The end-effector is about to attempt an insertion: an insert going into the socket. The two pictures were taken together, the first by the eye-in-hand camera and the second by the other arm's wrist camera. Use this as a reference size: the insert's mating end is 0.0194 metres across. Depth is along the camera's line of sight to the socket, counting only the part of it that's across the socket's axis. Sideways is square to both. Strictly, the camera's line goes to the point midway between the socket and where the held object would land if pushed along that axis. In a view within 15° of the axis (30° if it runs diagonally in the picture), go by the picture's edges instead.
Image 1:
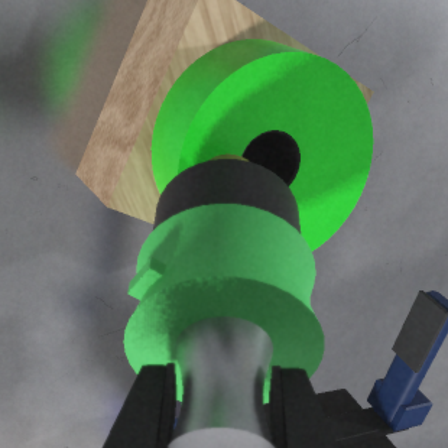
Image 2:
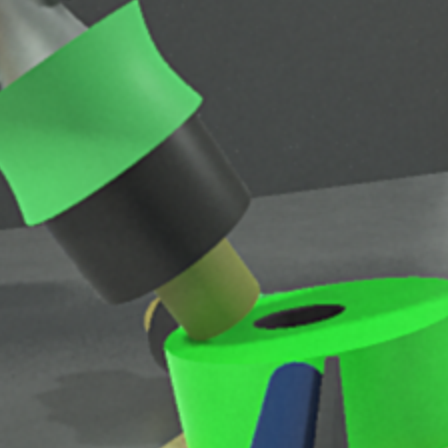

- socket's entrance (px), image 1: (270, 165)
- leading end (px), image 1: (228, 181)
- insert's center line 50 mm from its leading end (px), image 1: (225, 299)
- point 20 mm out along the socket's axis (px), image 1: (301, 186)
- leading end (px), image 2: (225, 311)
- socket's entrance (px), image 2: (299, 316)
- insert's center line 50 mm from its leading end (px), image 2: (90, 126)
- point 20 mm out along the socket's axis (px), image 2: (283, 229)
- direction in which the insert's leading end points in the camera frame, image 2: [0.51, 0.81, 0.30]
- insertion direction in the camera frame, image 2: [0.17, 0.98, 0.02]
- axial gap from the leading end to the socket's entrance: 4.4 mm
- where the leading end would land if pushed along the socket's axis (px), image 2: (228, 330)
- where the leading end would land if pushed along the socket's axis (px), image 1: (222, 177)
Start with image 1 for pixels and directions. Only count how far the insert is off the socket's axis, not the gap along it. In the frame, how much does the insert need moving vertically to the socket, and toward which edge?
11.3 mm, toward the top edge
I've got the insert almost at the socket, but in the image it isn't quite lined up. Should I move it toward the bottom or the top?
top
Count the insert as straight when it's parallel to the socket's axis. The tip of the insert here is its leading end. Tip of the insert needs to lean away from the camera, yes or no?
No
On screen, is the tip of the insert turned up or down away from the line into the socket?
up
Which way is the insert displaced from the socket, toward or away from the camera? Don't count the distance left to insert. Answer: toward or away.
toward
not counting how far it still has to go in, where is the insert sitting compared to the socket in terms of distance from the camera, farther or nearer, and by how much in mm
nearer, 11.5 mm
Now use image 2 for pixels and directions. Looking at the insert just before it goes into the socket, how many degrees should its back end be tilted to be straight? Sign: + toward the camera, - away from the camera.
-15°
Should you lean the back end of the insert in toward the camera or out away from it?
away
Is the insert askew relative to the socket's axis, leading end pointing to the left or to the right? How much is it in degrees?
right, 24°
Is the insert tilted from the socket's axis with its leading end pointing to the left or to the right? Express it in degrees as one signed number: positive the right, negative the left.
+24
